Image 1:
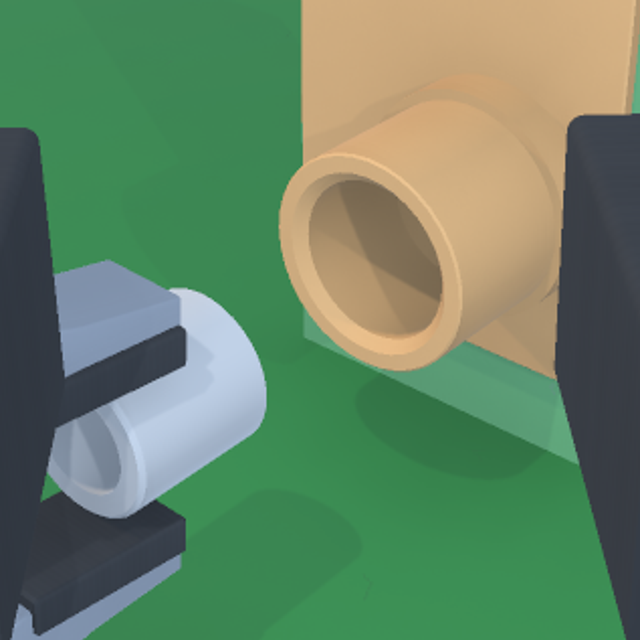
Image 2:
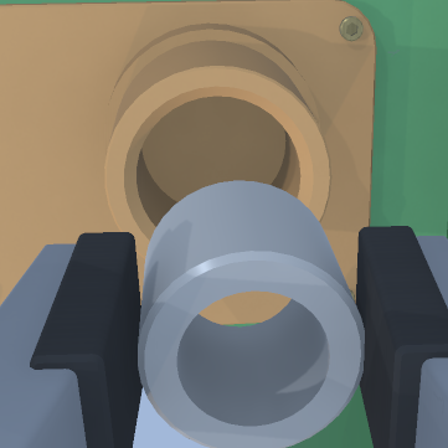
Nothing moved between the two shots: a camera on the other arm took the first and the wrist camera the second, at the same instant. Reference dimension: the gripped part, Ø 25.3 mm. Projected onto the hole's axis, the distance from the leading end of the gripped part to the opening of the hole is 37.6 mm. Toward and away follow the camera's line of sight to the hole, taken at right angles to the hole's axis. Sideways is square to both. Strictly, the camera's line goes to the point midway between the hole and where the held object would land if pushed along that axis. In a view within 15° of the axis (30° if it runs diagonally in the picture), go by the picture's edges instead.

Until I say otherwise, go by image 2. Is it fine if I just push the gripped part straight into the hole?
Yes. It's lined up and straight, so push it straight in.
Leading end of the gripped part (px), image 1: (204,365)
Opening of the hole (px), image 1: (365,265)
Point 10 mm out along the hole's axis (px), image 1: (326,289)
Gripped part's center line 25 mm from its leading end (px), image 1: (81,440)
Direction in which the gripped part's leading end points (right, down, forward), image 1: [0.62, -0.40, 0.67]
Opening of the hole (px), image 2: (219,182)
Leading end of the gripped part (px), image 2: (239,271)
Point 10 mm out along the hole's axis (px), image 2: (222,200)
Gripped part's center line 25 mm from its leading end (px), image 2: (253,358)
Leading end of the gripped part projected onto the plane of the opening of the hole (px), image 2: (225,187)
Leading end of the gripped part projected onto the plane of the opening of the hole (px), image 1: (361,268)

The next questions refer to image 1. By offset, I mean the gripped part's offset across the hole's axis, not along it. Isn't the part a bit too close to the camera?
No

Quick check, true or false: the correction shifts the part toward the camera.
True
